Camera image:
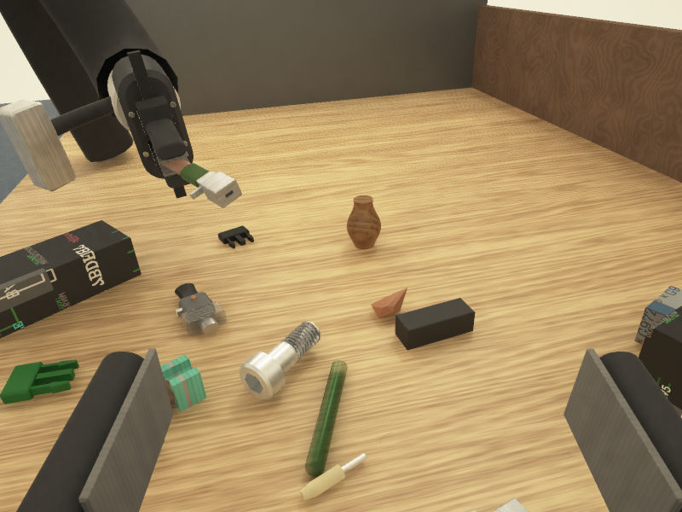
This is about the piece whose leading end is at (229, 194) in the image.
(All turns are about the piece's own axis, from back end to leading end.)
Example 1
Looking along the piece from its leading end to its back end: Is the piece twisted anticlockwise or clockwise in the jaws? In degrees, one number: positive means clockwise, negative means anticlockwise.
-10
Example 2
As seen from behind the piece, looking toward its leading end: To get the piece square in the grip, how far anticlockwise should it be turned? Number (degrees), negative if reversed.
10
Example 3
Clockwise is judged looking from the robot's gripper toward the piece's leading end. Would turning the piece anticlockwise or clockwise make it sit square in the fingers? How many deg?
anticlockwise, 10 degrees
